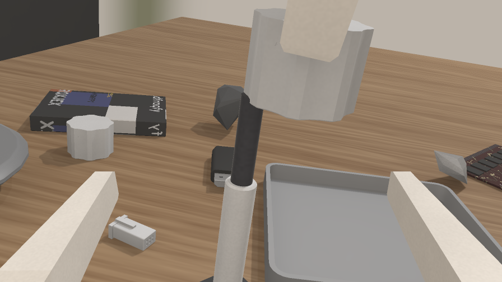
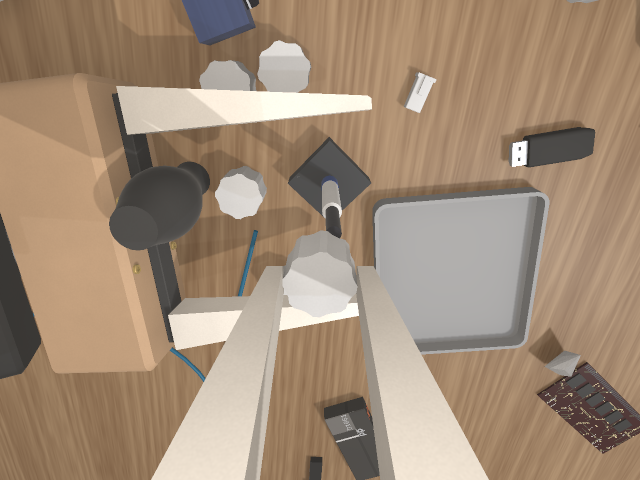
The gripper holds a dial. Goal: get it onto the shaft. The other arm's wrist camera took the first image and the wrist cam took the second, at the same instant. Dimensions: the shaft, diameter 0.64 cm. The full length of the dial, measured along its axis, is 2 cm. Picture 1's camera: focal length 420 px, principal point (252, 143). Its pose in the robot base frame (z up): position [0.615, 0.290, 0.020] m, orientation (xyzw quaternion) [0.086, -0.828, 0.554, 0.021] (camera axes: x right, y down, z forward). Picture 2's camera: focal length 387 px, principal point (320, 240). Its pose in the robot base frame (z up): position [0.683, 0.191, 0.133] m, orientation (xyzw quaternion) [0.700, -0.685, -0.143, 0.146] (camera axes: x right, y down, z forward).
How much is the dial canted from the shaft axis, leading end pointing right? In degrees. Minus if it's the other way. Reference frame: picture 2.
1
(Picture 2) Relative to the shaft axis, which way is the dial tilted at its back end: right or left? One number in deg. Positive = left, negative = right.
1
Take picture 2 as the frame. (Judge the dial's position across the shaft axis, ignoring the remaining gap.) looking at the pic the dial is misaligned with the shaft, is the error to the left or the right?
to the left
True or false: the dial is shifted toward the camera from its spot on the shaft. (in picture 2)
False
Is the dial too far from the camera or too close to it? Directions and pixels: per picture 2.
Too far from the camera, by 11 mm.
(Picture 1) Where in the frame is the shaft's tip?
(253, 95)
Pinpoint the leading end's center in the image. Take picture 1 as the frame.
(298, 101)
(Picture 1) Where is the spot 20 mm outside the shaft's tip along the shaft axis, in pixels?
(264, 17)
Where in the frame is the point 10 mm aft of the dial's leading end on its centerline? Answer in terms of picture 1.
(305, 62)
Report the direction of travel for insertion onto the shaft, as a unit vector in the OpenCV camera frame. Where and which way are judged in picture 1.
[-0.13, 0.91, 0.38]
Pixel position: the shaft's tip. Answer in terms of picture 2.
(333, 233)
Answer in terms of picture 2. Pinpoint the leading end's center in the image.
(320, 261)
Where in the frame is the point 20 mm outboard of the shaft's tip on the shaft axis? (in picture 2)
(335, 255)
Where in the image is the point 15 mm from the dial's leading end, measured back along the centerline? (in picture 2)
(320, 279)
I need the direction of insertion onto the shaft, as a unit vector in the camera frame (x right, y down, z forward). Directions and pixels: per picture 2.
[0.00, -0.40, 0.92]
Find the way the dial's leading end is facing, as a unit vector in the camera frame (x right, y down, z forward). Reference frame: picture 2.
[0.02, -0.40, 0.92]
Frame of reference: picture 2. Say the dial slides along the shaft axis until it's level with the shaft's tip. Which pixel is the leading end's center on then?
(320, 259)
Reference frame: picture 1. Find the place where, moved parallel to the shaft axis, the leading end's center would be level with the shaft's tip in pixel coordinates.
(296, 108)
